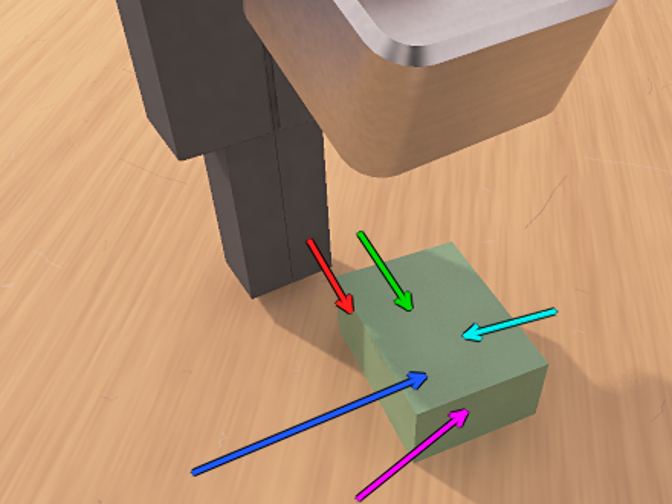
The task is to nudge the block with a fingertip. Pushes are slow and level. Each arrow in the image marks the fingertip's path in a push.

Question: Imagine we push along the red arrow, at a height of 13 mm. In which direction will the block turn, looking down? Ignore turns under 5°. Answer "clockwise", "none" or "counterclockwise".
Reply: counterclockwise
